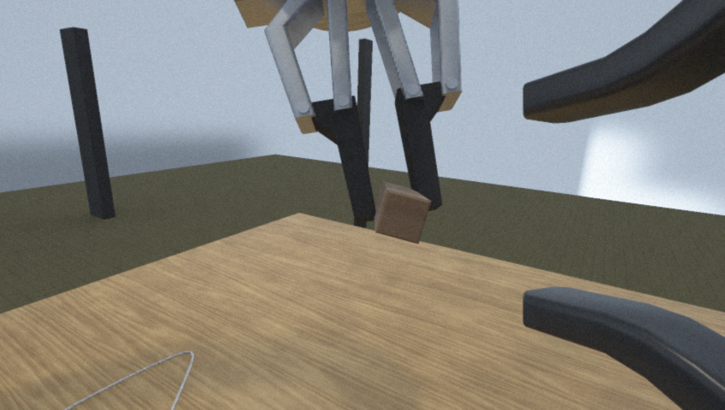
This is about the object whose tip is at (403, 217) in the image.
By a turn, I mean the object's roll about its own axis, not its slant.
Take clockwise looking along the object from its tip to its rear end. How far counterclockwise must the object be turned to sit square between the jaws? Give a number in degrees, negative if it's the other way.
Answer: 25
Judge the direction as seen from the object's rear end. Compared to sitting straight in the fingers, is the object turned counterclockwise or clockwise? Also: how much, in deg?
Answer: Counterclockwise, 25 degrees
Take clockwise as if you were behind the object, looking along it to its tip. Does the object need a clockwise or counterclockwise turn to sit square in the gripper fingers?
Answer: Clockwise
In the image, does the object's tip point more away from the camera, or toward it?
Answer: Toward
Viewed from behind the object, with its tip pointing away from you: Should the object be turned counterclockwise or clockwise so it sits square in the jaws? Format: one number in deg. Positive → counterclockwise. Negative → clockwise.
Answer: -25
